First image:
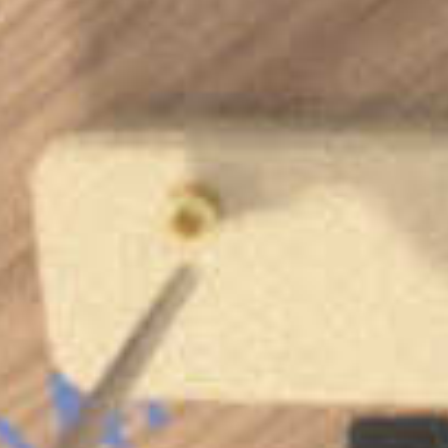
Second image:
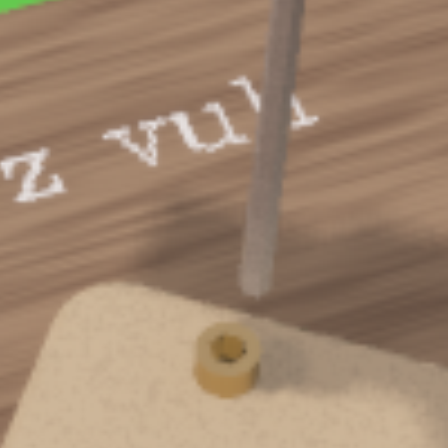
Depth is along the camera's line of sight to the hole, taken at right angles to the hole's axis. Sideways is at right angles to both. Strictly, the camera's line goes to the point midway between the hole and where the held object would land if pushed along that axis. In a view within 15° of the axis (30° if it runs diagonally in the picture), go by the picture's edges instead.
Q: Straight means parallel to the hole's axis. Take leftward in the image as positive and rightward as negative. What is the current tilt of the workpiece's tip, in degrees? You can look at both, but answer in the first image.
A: -3°

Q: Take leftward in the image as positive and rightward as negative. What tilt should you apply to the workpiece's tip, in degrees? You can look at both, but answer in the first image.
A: 3°

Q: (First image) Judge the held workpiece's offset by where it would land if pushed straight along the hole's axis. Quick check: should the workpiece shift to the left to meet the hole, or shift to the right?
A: It should shift to the left.

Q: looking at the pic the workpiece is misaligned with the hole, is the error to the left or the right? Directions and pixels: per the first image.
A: to the right

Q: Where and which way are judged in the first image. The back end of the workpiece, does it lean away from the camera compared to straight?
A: No
